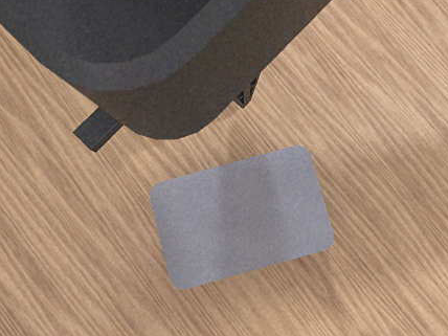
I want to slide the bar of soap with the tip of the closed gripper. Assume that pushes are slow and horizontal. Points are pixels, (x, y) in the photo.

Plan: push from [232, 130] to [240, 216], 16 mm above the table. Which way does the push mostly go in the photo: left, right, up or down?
down

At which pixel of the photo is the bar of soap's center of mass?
[241, 216]

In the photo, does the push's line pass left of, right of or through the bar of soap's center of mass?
Through it

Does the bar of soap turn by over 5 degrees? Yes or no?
No
